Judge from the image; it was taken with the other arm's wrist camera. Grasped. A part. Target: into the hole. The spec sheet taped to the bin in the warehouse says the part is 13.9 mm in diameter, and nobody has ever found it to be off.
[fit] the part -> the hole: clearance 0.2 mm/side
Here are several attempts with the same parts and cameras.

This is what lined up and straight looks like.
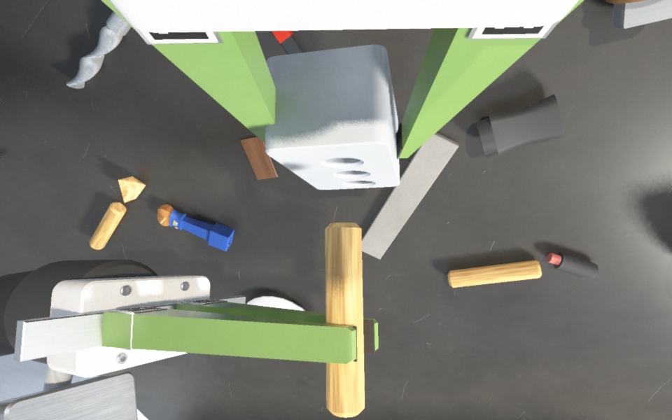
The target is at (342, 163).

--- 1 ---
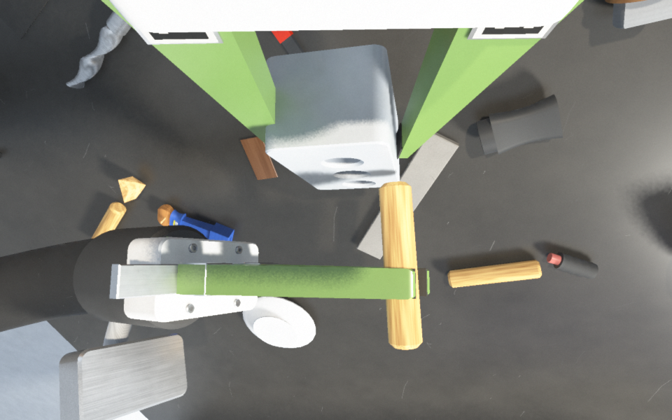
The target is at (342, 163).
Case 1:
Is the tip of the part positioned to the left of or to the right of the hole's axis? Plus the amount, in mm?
right, 21.2 mm
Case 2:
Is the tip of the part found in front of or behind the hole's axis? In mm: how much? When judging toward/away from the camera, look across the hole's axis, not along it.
behind, 19.3 mm
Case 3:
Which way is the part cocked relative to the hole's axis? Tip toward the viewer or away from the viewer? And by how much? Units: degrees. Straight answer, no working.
toward, 1 degree
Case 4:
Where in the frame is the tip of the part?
(394, 183)

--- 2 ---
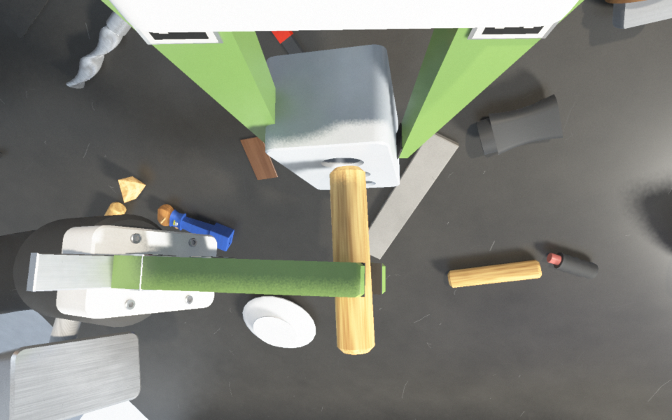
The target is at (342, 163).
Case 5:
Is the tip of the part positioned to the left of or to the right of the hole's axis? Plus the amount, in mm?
right, 1.8 mm
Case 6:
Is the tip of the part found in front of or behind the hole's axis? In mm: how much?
in front, 1.1 mm
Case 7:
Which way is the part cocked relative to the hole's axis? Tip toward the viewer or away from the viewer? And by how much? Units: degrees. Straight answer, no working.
toward, 1 degree
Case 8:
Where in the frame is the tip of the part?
(347, 168)

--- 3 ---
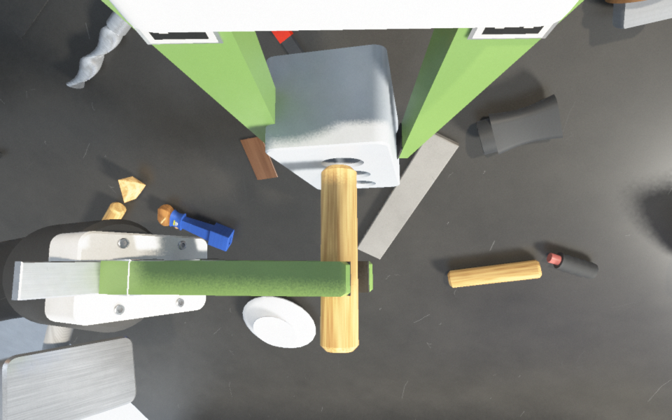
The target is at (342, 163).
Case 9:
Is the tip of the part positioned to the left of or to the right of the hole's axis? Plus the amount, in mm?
left, 1.4 mm
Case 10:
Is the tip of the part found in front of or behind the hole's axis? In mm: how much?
behind, 1.0 mm
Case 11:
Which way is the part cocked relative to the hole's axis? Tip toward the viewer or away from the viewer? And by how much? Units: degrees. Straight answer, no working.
away, 3 degrees
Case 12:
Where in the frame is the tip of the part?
(338, 168)

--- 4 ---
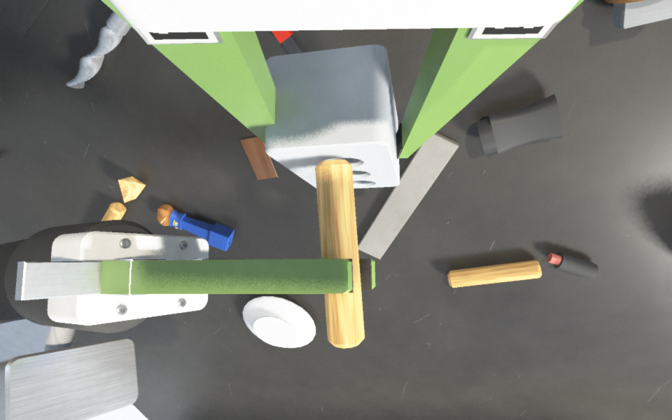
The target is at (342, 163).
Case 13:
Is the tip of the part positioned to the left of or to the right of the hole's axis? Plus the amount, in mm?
left, 3.6 mm
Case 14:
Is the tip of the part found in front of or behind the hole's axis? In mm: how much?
in front, 6.3 mm
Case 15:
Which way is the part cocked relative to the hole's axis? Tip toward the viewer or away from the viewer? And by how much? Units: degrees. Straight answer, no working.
toward, 7 degrees
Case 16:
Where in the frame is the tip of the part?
(333, 161)

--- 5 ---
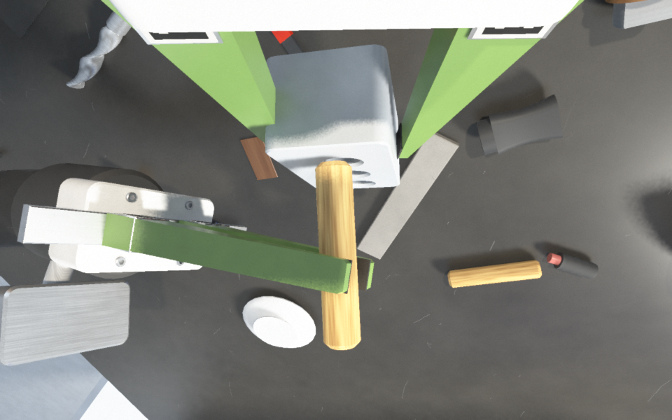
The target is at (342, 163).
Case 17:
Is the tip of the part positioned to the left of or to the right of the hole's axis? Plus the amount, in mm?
left, 3.6 mm
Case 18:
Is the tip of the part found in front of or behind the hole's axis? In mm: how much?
in front, 5.0 mm
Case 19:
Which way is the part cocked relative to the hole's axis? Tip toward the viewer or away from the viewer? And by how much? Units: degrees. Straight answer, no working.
toward, 5 degrees
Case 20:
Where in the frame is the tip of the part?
(333, 162)

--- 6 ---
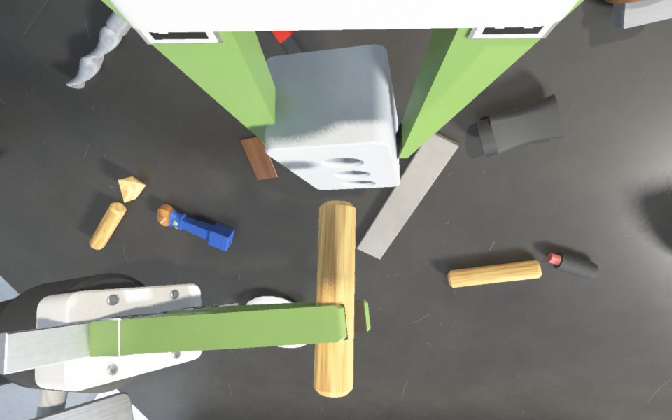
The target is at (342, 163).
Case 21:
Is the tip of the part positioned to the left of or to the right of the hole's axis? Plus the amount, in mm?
left, 2.0 mm
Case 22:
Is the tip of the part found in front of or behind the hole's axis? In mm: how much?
in front, 0.8 mm
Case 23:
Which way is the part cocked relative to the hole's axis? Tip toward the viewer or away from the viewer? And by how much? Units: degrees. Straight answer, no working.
away, 3 degrees
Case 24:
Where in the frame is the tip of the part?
(337, 203)

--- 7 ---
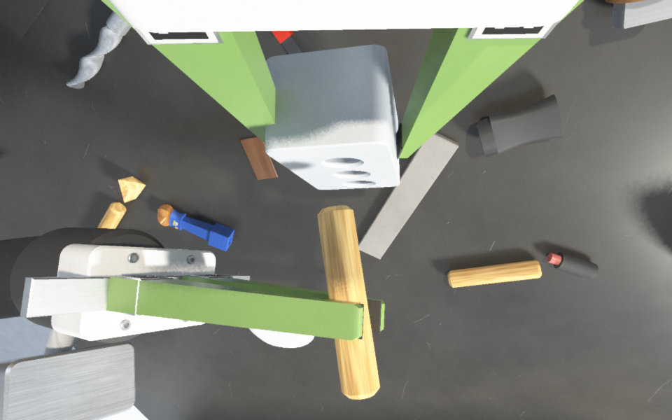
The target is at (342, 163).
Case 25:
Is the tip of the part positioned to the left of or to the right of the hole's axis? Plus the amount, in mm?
left, 3.2 mm
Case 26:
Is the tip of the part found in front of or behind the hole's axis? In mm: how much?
in front, 0.6 mm
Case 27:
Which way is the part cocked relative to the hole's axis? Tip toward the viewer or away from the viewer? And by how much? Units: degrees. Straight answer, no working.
away, 1 degree
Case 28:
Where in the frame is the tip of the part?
(334, 208)
